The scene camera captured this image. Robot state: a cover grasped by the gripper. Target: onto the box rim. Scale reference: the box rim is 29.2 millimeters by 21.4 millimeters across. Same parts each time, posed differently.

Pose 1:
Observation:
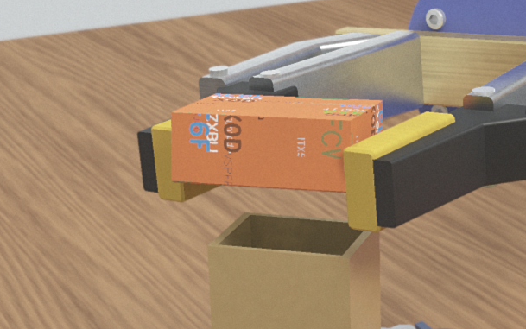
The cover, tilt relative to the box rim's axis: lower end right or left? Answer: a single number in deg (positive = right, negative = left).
-2
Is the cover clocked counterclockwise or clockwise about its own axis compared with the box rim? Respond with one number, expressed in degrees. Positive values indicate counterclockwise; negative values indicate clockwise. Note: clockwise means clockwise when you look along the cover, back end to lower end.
+3
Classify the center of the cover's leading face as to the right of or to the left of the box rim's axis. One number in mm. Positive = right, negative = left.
-3
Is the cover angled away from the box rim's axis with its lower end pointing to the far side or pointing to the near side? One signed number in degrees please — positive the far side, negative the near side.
-7
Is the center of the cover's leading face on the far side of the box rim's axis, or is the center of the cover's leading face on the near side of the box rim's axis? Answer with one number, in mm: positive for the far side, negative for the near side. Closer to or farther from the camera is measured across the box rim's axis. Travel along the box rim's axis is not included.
+1
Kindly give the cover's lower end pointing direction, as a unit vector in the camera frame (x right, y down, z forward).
[0.01, 0.98, 0.22]

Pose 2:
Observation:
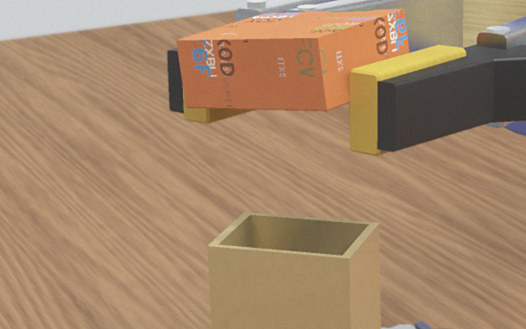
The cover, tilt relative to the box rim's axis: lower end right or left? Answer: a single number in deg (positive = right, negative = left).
+6
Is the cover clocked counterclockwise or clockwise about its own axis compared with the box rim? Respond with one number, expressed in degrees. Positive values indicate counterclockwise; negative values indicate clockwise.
-20
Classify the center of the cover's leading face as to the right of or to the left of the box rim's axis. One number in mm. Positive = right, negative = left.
+2
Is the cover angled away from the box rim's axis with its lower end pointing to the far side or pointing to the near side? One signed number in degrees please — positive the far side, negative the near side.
-4
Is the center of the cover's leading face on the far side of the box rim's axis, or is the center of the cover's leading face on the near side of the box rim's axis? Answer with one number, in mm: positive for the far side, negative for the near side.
+5
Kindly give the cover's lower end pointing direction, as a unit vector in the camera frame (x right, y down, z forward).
[0.15, 0.96, 0.25]

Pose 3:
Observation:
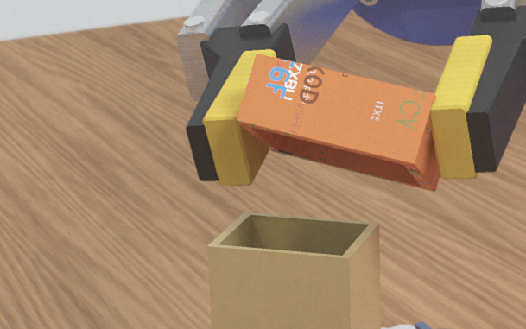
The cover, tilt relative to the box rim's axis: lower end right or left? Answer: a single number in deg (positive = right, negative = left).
-18
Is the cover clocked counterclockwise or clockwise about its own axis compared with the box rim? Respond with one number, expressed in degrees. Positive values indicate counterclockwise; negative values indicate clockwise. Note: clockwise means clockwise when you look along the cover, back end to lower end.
+2
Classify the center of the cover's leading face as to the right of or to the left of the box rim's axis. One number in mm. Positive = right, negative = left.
+9
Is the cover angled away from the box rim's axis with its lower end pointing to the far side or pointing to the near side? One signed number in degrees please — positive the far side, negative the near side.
-25
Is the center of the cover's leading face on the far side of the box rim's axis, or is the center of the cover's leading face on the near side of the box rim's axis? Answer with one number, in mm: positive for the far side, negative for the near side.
-2
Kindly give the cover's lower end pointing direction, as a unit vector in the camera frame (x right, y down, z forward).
[-0.29, 0.96, -0.07]

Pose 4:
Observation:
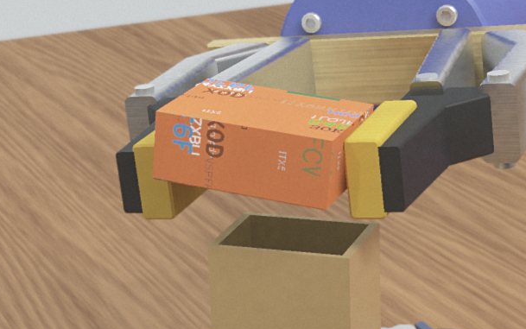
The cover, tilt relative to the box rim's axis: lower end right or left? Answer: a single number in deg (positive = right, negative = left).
-6
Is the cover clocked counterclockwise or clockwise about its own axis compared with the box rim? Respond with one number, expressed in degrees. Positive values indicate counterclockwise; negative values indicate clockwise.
0
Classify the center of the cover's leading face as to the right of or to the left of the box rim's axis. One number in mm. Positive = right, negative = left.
-6
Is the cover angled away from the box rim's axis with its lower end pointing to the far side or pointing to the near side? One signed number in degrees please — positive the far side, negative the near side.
+1
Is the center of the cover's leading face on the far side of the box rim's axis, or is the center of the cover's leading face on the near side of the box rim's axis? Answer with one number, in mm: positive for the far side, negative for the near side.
0
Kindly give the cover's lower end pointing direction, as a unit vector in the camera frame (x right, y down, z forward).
[-0.05, 0.93, 0.35]

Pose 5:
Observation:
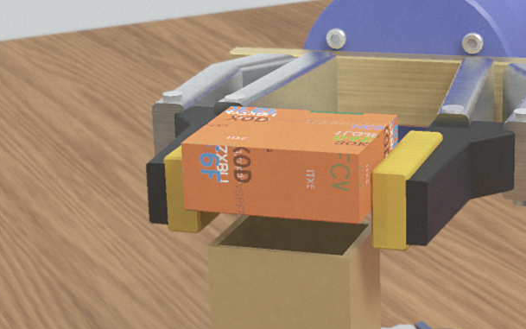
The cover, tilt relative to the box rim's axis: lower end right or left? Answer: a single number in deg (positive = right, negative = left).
0
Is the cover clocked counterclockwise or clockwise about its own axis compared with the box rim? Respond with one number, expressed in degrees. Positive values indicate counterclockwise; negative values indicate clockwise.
0
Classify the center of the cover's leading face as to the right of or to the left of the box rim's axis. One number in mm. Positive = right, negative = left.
0
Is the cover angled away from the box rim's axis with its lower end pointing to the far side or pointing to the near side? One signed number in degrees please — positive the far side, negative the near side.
0
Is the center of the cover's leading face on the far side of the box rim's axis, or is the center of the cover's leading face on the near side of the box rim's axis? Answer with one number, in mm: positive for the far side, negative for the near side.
0
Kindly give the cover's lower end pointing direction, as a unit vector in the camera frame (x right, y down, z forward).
[0.05, 0.94, 0.33]

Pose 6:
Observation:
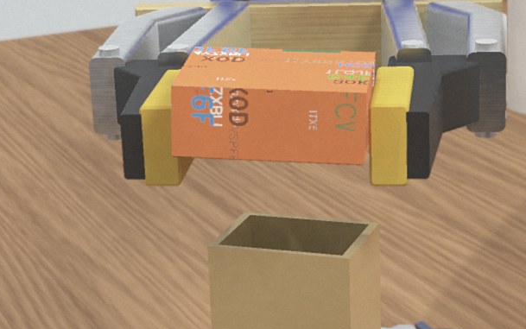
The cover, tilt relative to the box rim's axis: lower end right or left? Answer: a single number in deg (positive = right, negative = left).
-2
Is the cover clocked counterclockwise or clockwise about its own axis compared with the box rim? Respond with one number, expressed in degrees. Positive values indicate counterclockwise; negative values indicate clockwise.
+12
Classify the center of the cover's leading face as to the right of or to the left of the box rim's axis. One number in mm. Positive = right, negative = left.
-3
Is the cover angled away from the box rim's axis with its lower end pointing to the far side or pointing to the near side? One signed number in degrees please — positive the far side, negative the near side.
+2
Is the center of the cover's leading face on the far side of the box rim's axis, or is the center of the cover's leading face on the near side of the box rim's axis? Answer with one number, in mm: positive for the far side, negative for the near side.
-9
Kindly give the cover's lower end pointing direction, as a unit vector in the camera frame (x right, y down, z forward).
[0.01, 0.93, 0.36]
